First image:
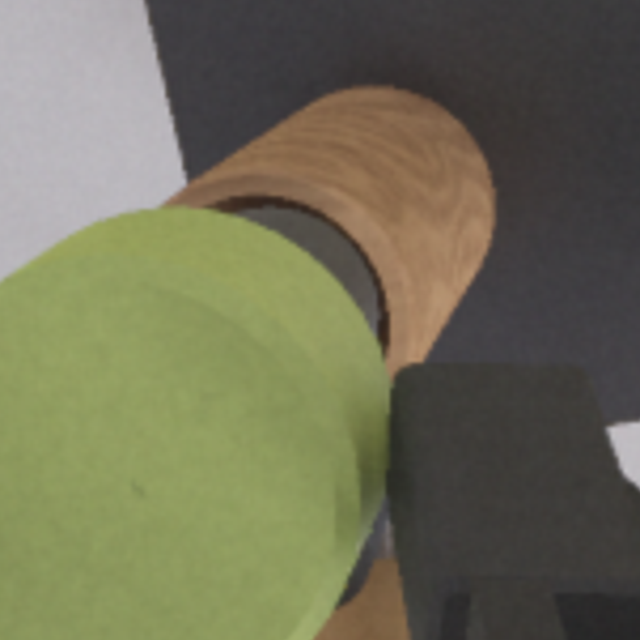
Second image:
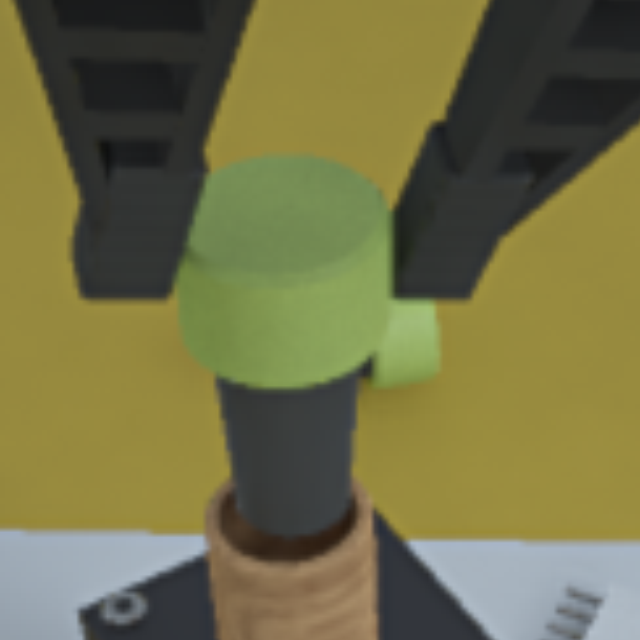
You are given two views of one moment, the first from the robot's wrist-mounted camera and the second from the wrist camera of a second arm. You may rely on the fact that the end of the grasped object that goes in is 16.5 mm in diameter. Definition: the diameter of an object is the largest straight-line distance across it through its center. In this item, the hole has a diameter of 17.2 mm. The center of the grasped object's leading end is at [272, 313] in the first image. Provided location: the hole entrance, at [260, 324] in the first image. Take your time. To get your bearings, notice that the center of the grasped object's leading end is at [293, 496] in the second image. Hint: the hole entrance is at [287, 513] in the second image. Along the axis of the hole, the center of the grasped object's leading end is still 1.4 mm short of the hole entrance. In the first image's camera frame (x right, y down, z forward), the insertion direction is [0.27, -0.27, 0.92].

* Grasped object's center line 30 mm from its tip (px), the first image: [163, 441]
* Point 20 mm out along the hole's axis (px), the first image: [184, 403]
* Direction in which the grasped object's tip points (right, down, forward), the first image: [0.25, -0.27, 0.93]
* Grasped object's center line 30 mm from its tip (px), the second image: [283, 289]
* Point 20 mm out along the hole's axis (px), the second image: [276, 382]
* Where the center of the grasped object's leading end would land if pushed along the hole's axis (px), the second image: [293, 505]
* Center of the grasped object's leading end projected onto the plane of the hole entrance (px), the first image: [277, 308]

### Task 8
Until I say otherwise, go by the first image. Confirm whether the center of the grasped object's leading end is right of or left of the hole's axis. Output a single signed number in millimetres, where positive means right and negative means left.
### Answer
1.1

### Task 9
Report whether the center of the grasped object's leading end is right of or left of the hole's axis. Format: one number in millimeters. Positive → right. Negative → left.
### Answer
1.1

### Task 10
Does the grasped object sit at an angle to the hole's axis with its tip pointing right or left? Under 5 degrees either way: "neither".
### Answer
neither

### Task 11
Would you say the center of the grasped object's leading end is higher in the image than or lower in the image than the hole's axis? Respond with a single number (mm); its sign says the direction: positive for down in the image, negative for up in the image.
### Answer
-1.1

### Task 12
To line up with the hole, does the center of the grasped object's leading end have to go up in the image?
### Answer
No

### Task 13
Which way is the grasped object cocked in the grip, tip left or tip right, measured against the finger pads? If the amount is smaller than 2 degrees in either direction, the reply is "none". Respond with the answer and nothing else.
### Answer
Right
